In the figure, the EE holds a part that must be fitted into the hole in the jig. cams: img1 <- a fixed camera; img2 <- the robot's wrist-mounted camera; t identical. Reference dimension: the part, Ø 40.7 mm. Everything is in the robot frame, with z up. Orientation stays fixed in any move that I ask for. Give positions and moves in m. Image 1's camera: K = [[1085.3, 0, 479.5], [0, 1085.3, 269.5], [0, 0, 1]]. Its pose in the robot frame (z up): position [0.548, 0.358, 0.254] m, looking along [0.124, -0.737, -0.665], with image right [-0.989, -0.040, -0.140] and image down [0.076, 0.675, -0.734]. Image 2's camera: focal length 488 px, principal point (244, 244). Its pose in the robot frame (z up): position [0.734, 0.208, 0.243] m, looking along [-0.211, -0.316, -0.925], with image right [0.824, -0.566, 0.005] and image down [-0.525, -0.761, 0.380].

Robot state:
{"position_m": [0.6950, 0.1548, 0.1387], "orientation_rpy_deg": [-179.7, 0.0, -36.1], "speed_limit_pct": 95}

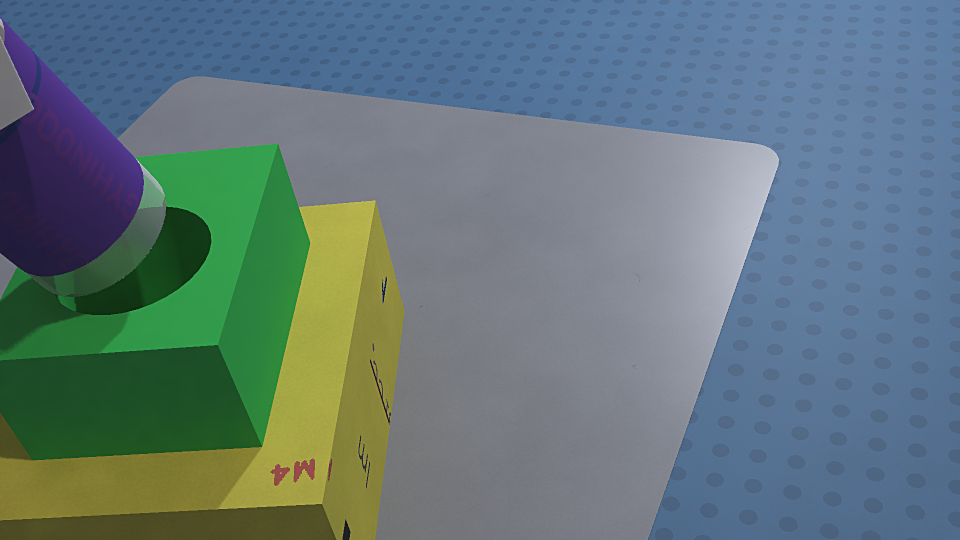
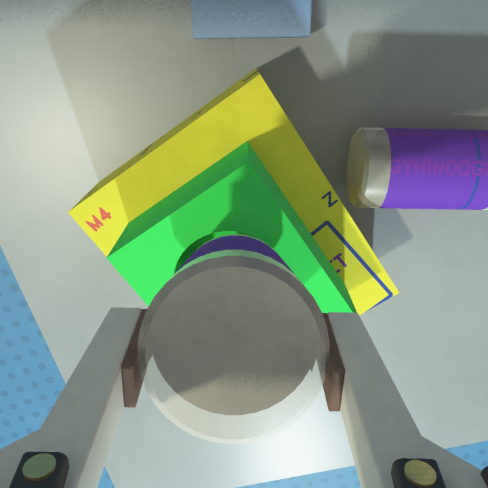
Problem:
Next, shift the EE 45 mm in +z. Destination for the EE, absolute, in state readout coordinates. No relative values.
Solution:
[0.6950, 0.1548, 0.1837]

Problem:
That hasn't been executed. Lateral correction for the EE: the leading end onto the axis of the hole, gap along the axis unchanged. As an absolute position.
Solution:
[0.6910, 0.1535, 0.1387]

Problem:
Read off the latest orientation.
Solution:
[-179.7, 0.0, -36.1]
